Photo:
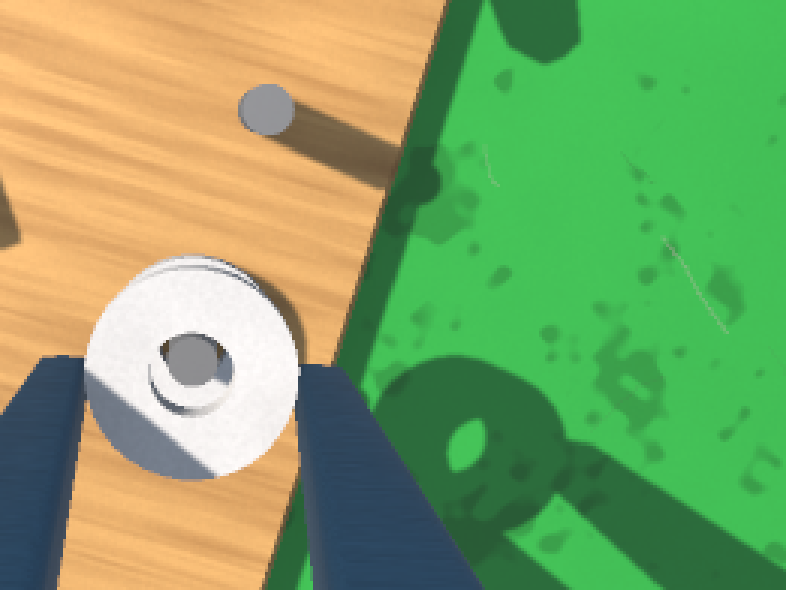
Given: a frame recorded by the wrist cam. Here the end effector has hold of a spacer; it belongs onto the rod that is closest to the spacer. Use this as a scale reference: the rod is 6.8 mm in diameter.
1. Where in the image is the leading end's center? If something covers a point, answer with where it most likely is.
(191, 367)
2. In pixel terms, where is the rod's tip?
(192, 362)
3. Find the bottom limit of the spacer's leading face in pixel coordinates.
(191, 468)
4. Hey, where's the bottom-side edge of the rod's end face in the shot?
(192, 387)
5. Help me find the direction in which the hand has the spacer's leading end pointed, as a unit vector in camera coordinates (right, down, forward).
[0.04, -0.11, 0.99]
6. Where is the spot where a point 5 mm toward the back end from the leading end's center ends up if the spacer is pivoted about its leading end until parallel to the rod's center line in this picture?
(191, 375)
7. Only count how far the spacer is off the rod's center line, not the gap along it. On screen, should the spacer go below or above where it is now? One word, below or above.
below
